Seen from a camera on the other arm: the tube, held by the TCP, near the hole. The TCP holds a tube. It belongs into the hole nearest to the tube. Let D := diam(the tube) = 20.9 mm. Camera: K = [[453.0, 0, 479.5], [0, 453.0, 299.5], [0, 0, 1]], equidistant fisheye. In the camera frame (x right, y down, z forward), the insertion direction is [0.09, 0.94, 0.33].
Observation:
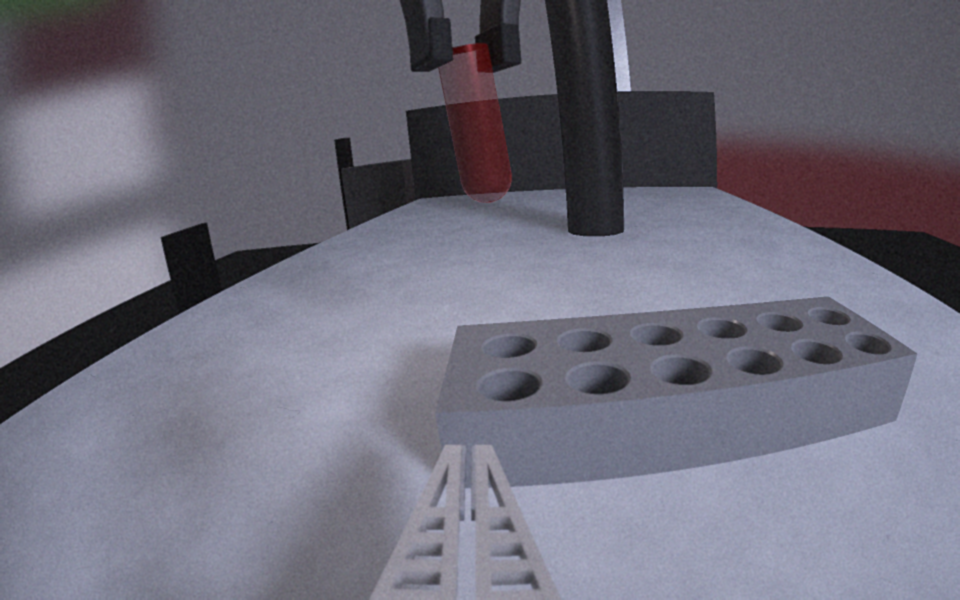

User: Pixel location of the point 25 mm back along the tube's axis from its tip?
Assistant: x=479, y=142
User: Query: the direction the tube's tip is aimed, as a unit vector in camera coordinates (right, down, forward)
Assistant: [0.18, 0.91, 0.38]
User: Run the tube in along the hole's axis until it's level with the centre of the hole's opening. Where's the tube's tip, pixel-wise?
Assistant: x=502, y=341
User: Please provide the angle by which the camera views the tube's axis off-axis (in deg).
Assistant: 80
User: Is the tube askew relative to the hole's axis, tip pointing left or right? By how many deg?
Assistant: 5° right
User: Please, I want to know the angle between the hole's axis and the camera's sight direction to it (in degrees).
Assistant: 65
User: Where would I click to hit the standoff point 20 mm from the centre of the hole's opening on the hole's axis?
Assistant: x=505, y=303
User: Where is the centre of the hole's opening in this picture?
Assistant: x=509, y=344
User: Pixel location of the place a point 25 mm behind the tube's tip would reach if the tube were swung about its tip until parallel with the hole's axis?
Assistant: x=485, y=142
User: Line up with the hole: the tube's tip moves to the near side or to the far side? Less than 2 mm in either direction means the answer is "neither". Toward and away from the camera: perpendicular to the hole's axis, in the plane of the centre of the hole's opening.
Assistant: Near side
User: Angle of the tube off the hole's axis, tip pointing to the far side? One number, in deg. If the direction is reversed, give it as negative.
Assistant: 3
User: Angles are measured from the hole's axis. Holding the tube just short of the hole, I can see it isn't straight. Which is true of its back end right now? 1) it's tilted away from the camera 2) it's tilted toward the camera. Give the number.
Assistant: 2
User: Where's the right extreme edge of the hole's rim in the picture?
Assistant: x=535, y=342
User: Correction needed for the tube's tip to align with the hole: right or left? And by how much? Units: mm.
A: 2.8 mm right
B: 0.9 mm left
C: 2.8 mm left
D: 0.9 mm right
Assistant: A
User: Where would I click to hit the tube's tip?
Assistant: x=490, y=201
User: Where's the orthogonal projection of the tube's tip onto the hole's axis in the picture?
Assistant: x=497, y=202
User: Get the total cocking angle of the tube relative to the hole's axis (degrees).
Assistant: 6
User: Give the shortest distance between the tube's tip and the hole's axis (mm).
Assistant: 5.0
